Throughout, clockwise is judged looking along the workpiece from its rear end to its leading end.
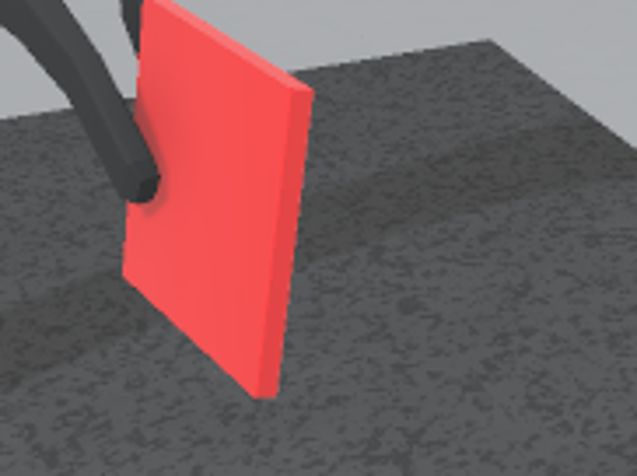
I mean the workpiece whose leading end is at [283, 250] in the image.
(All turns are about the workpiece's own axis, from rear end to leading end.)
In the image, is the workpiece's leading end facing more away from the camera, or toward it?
toward
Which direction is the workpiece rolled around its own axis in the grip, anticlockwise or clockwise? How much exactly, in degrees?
16.6° anticlockwise
